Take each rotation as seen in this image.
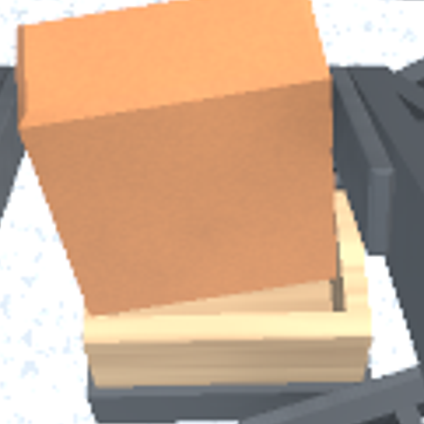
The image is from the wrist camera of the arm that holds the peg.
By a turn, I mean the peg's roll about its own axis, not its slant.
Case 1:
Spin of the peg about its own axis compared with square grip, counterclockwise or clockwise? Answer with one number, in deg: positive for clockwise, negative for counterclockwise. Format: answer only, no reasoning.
-7
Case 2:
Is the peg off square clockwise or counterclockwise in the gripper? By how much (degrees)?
7° counterclockwise
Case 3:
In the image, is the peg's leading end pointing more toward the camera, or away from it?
away
